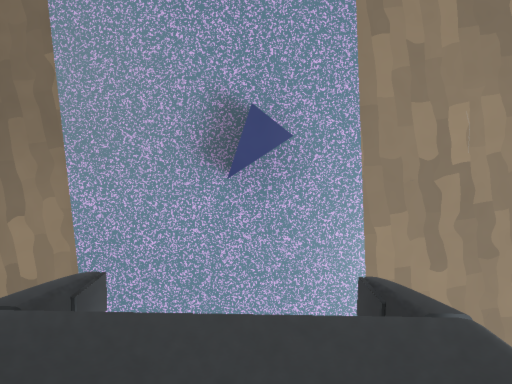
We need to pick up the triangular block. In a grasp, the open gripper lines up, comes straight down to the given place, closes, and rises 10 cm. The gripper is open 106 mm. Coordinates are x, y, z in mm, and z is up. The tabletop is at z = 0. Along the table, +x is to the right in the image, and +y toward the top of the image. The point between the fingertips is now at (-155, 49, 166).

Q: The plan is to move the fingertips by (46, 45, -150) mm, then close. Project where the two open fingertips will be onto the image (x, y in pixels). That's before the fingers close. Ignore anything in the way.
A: (233, 170) and (362, 173)

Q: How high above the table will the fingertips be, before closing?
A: 16 mm

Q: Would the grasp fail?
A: Yes
